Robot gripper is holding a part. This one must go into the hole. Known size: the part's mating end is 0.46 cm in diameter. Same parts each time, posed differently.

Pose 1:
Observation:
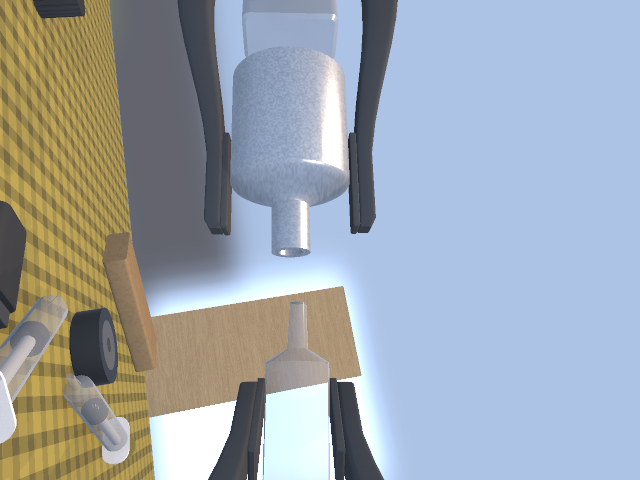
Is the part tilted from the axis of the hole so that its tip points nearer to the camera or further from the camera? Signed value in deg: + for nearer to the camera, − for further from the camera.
0

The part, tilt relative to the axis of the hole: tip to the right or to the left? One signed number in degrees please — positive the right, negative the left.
+1
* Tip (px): (298, 302)
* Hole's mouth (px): (291, 252)
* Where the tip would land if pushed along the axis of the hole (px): (297, 255)
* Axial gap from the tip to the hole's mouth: 11.1 mm

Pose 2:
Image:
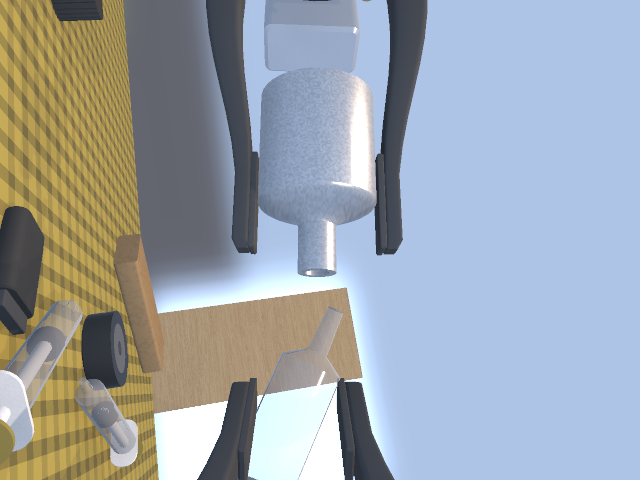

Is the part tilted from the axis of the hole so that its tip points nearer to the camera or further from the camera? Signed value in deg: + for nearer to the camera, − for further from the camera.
+2

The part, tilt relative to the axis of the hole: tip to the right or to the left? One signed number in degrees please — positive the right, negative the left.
+24
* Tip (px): (335, 310)
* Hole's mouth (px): (317, 272)
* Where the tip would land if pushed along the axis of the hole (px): (335, 273)
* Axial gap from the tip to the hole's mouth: 8.4 mm

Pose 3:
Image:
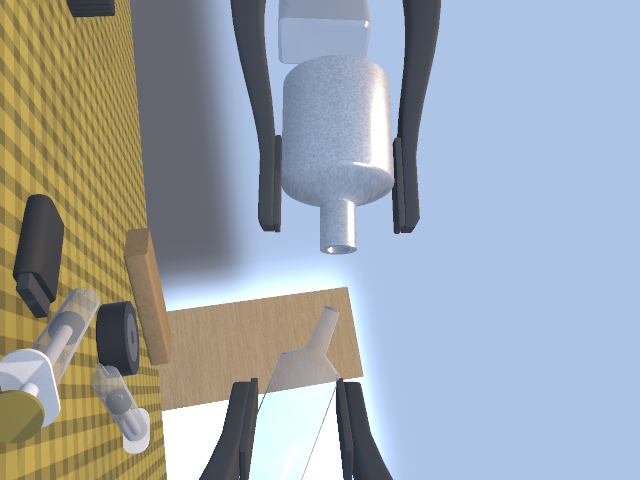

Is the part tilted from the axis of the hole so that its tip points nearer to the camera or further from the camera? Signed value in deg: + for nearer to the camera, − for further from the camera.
-3

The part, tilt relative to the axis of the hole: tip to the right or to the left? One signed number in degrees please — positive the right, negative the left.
+21
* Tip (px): (332, 309)
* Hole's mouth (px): (338, 249)
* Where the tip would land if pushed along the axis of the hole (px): (331, 246)
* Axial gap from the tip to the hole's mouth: 14.7 mm

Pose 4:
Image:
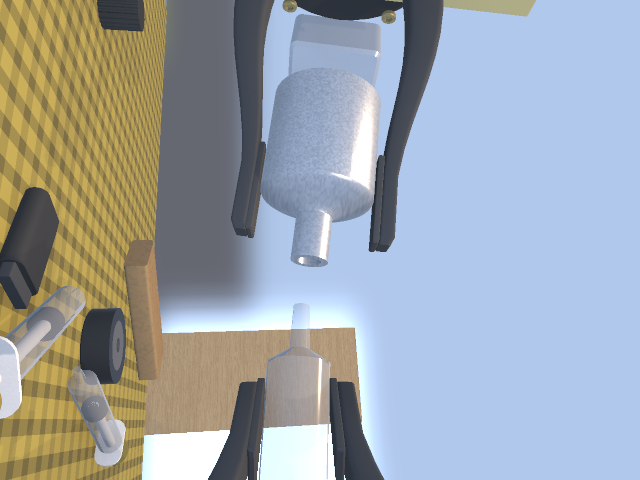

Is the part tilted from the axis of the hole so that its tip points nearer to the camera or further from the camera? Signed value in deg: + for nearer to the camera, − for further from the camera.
-5

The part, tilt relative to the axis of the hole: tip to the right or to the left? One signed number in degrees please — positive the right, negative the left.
-4
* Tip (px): (301, 305)
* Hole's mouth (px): (309, 261)
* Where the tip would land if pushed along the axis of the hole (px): (306, 263)
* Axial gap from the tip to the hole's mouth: 10.3 mm

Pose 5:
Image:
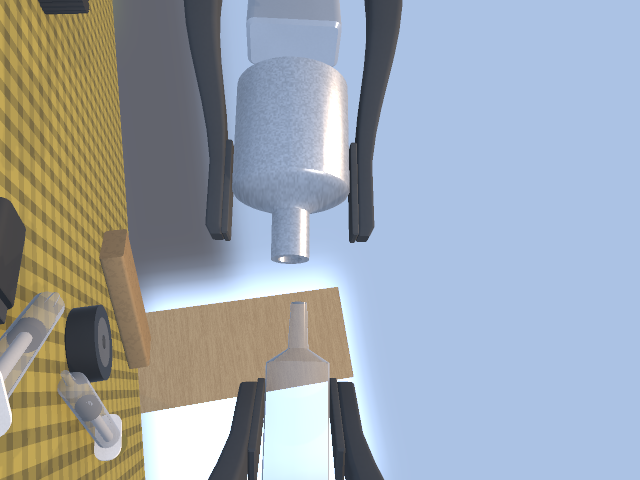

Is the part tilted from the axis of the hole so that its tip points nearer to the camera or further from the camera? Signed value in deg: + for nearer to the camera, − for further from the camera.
0

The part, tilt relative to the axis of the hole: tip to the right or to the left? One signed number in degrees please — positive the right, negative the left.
+1
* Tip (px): (298, 302)
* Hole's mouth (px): (290, 259)
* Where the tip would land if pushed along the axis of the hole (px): (299, 259)
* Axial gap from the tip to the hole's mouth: 10.1 mm

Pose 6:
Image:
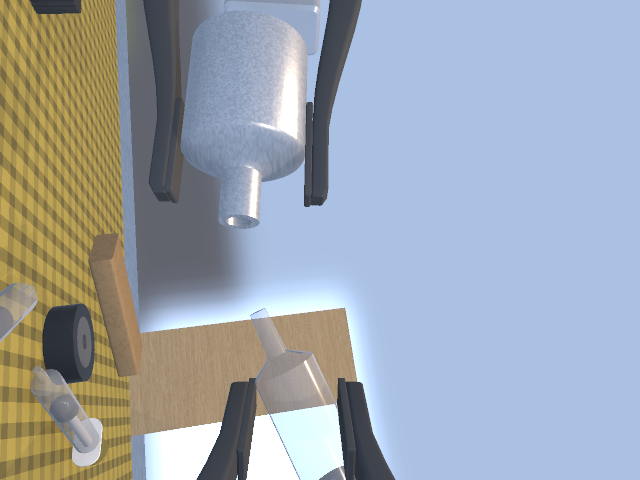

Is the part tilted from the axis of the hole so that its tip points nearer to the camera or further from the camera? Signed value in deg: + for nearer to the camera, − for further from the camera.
+14

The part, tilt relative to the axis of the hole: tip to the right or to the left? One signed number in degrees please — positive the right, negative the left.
-28
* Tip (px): (257, 311)
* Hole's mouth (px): (238, 221)
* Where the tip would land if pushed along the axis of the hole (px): (261, 231)
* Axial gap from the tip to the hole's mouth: 18.5 mm

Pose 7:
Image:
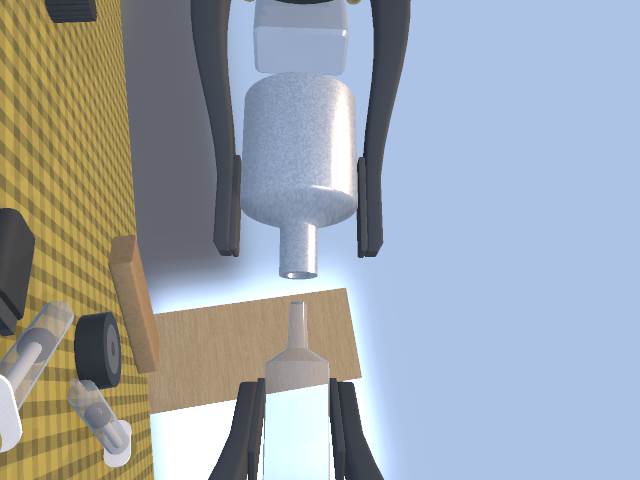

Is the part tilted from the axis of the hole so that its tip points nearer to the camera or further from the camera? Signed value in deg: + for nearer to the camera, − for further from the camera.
0

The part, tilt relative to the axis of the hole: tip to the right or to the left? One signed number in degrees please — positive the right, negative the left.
0
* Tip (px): (298, 302)
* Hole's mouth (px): (298, 275)
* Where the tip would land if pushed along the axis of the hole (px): (298, 275)
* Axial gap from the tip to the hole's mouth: 6.3 mm

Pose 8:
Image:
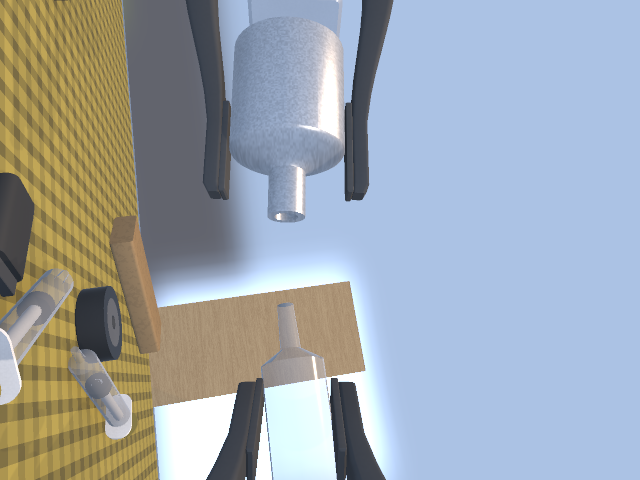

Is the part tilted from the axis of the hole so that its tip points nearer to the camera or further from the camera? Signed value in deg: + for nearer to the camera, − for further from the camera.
-6

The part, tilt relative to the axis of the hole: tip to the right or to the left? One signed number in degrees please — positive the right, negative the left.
-8
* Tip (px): (285, 304)
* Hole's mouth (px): (286, 216)
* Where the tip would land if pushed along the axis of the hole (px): (286, 220)
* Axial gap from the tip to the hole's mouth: 20.3 mm
